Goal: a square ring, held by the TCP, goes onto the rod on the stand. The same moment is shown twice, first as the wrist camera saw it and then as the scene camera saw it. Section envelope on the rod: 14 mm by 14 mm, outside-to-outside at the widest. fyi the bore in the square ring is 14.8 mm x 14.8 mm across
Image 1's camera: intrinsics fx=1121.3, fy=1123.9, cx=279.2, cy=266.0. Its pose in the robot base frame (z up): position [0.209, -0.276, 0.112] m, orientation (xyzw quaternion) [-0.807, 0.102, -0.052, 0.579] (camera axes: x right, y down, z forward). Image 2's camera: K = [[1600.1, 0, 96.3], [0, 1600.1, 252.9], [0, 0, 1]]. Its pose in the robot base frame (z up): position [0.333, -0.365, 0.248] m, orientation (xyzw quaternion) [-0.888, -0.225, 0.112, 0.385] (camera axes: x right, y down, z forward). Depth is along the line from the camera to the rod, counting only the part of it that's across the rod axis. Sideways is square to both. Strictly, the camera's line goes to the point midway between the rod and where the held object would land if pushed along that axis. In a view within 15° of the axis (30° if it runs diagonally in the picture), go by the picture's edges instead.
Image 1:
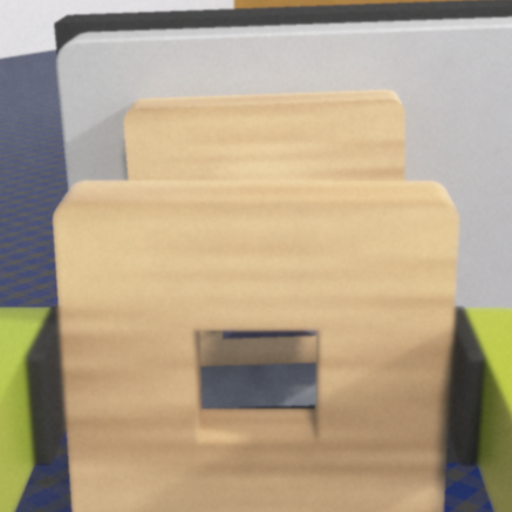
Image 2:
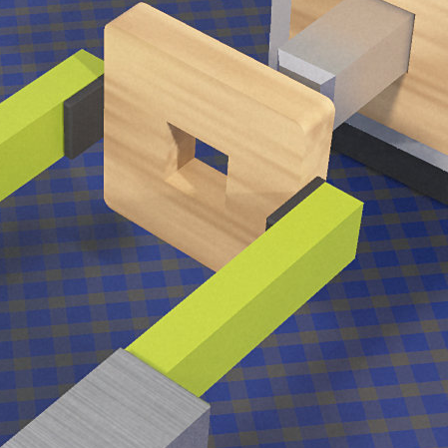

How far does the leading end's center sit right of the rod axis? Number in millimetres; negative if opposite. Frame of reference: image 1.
-1

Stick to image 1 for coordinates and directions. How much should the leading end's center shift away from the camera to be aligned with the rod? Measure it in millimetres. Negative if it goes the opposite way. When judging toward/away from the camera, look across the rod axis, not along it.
0

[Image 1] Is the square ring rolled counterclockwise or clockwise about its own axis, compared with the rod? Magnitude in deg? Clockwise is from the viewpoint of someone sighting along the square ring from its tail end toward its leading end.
2° clockwise

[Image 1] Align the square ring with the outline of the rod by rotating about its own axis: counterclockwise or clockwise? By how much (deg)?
2° counterclockwise

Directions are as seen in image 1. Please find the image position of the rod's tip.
(267, 298)

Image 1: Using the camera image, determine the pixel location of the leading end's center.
(258, 356)

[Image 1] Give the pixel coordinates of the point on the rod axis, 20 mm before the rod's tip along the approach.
(266, 352)

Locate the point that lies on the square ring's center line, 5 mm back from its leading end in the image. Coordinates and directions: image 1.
(257, 372)

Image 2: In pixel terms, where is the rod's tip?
(298, 95)

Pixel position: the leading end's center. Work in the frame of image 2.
(226, 144)

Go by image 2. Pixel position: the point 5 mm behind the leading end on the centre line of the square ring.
(209, 157)

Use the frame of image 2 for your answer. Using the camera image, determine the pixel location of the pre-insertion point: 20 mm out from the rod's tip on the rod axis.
(235, 143)

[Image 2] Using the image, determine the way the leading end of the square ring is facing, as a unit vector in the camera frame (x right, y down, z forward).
[0.67, -0.52, 0.53]

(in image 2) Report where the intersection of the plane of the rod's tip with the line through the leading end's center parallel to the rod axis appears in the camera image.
(294, 92)

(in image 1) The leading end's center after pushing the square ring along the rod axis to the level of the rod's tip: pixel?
(260, 297)
